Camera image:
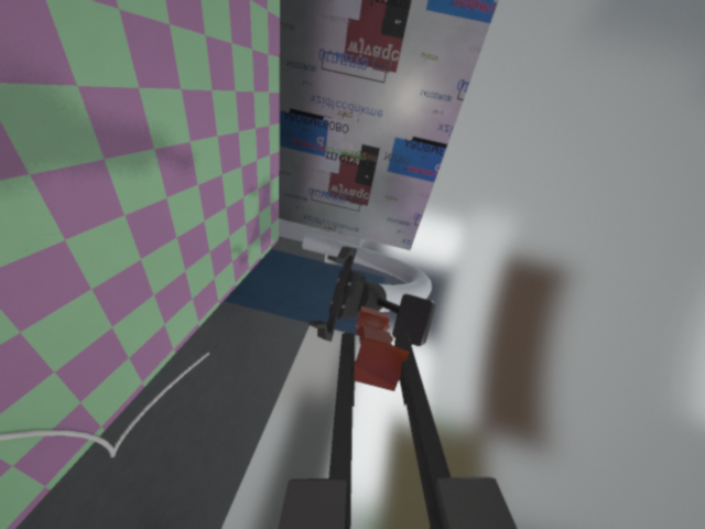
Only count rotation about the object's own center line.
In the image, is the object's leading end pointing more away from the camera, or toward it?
away
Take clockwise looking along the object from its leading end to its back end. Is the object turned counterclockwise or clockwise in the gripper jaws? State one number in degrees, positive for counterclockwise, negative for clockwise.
+16.7
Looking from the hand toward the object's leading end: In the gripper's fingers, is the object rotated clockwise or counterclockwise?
clockwise
